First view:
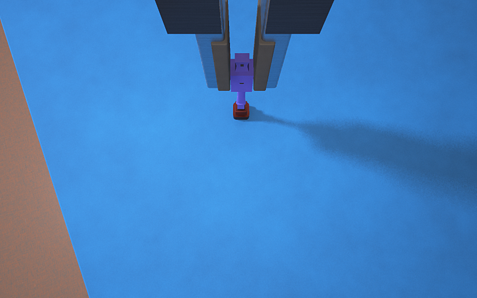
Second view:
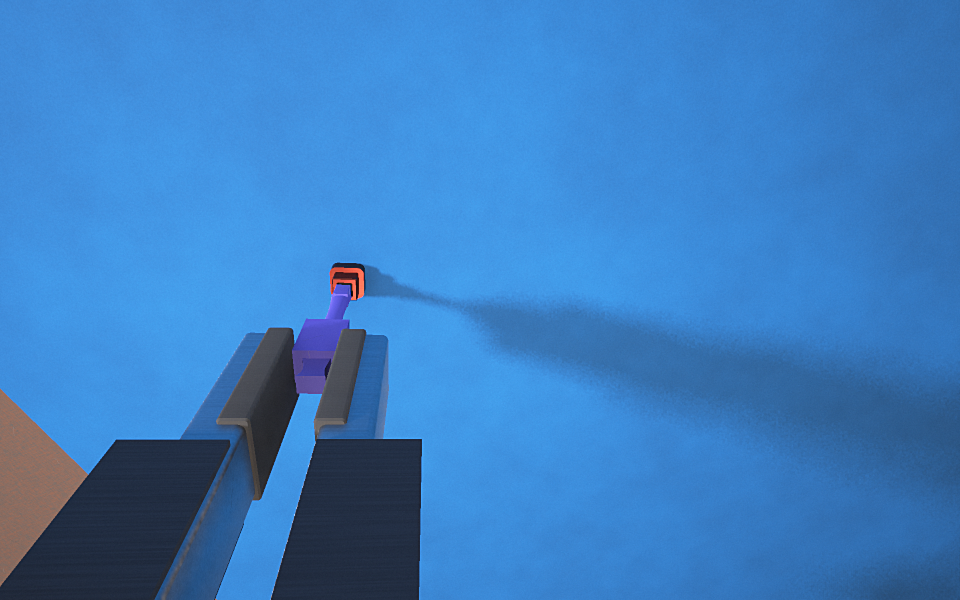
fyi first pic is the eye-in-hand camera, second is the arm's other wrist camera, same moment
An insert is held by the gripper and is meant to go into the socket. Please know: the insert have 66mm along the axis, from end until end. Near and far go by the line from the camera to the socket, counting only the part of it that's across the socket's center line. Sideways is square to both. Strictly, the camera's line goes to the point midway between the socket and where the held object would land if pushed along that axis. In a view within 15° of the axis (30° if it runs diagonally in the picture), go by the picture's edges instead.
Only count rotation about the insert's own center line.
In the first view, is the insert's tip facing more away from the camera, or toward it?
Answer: away
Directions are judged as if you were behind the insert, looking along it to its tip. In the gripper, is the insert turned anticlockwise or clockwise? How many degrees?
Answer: 0.0°
